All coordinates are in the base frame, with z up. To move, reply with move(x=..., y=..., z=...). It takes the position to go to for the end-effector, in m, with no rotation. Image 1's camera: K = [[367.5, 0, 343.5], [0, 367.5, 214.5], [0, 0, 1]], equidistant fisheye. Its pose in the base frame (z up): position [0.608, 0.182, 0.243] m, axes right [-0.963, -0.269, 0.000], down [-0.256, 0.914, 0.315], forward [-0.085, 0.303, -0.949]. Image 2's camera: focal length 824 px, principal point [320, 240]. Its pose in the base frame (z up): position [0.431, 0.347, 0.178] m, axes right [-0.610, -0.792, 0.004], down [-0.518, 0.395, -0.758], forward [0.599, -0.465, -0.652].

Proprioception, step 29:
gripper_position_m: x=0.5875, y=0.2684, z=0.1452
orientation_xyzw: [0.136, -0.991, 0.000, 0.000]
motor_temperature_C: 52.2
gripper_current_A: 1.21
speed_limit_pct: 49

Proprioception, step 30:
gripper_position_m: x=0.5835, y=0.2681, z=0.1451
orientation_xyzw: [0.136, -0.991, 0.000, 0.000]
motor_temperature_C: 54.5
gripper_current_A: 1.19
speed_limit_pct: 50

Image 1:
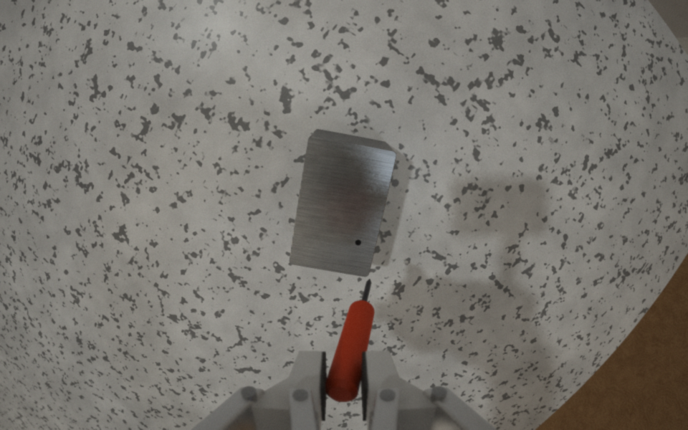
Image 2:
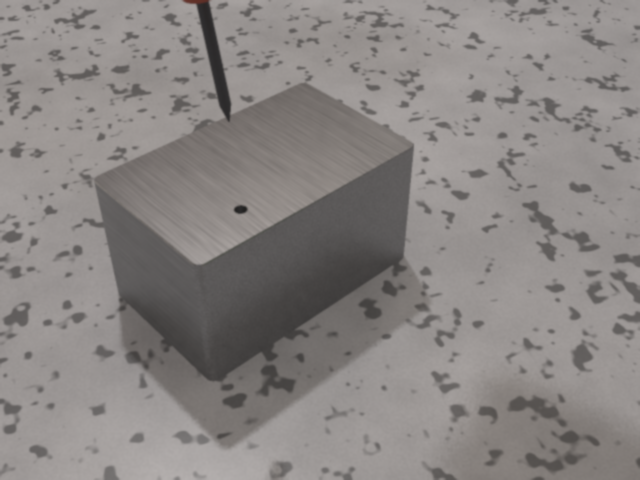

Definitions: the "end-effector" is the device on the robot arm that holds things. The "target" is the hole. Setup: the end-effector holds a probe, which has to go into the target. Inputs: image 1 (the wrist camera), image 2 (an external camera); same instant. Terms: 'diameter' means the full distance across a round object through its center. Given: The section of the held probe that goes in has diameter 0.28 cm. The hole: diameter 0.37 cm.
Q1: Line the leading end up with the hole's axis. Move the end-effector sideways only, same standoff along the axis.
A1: move(x=0.5901, y=0.2628, z=0.1451)
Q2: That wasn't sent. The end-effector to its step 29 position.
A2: move(x=0.5875, y=0.2684, z=0.1452)
